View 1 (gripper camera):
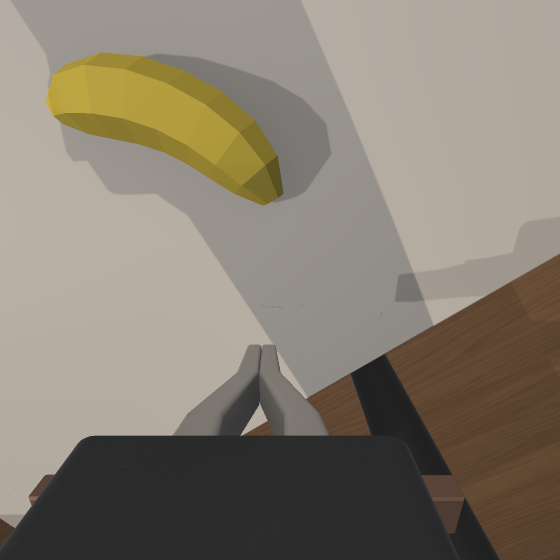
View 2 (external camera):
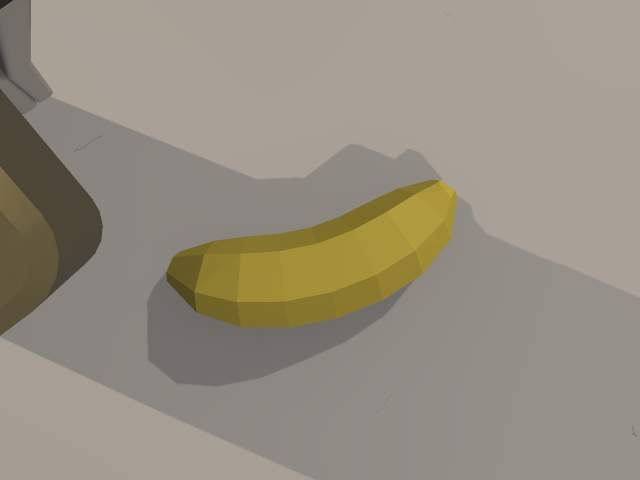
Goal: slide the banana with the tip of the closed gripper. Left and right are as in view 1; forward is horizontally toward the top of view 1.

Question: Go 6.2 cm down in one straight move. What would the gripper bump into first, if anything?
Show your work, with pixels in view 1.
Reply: Path of the gripper's tip: (262, 361) to (268, 299)
Height above the table: 5.6 cm to -0.7 cm
After 5.6 cm, a finger hits the table at (267, 293).
Answer: The table
